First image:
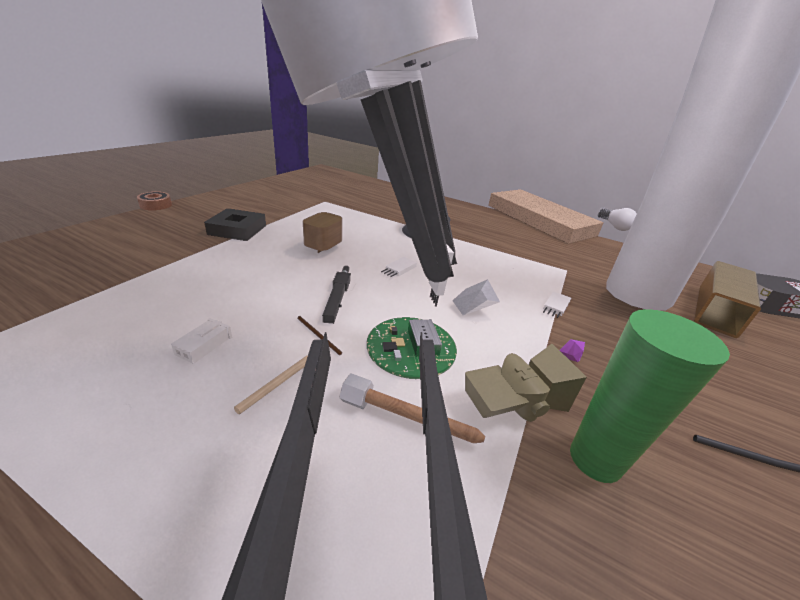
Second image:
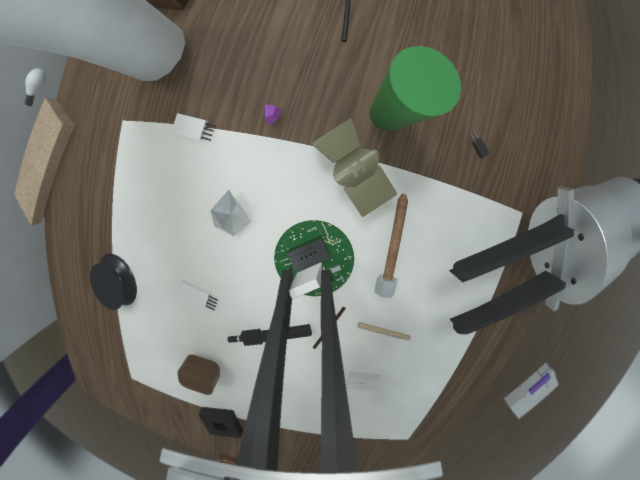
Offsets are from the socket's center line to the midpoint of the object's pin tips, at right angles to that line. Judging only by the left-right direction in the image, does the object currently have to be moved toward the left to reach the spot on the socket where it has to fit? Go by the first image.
Yes
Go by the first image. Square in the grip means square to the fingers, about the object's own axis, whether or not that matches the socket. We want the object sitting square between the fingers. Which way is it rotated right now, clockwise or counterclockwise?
Right now it's rotated counterclockwise, by 26°.
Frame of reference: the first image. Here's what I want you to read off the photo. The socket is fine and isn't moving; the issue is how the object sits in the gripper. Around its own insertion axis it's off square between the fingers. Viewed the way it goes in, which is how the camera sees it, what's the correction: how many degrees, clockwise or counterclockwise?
26 degrees clockwise
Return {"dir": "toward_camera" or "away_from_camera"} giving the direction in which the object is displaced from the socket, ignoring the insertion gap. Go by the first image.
{"dir": "toward_camera"}
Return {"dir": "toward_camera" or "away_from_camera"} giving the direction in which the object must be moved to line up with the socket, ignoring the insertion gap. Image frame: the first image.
{"dir": "away_from_camera"}
